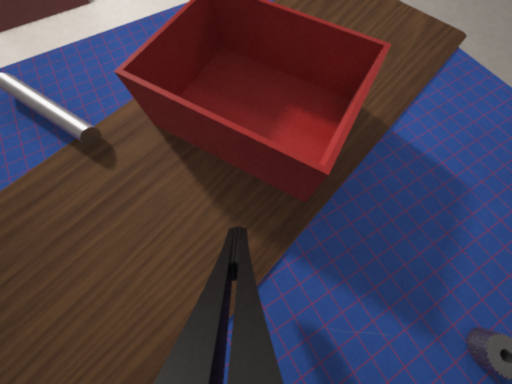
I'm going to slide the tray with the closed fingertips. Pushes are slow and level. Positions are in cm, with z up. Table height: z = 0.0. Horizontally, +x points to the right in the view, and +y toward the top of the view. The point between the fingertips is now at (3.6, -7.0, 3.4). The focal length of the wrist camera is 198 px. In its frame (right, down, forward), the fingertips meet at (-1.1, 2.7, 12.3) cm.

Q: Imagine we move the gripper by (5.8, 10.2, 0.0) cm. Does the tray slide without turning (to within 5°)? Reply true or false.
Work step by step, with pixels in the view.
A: The push goes from (238, 234) to (316, 104).
In the view, it goes mostly up.
The center of mass is at (257, 96). Projected to the push's height, it's at (257, 83).
The push's line passes right of the center of mass.
Pushing up, right of the center of mass, turns it counterclockwise.
Answer: false

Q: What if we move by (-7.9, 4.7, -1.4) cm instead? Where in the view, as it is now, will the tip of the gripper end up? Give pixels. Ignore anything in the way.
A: (138, 175)

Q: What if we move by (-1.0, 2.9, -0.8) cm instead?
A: (226, 195)
